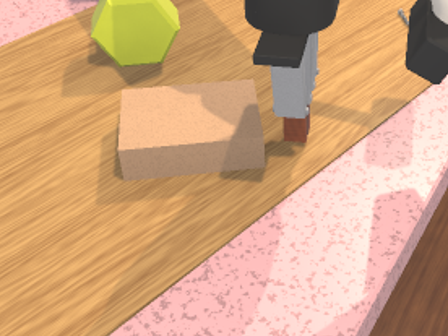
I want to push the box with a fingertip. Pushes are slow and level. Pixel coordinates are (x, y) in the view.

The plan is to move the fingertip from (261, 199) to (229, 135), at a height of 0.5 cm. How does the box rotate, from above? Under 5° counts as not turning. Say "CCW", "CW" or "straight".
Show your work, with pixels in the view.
In the view, it goes mostly up.
The center of mass is at (191, 127). Projected to the push's height, it's at (193, 136).
The push's line passes right of the center of mass.
Pushing up, right of the center of mass, turns it counterclockwise.
Answer: CCW
